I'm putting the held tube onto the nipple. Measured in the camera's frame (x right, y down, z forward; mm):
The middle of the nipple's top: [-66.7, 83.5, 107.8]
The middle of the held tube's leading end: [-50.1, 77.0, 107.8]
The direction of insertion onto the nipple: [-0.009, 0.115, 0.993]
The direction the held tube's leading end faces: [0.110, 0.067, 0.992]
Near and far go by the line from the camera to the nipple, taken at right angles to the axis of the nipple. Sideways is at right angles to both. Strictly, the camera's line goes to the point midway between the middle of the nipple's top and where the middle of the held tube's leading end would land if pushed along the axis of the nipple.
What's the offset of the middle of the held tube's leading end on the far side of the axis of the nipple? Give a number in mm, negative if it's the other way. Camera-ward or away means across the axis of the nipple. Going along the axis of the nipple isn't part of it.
-15.7

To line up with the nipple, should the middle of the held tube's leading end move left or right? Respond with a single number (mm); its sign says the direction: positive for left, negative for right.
8.5

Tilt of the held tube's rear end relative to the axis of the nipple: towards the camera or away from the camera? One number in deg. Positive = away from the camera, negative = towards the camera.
7

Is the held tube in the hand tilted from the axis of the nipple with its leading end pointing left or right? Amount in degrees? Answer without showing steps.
right, 3°
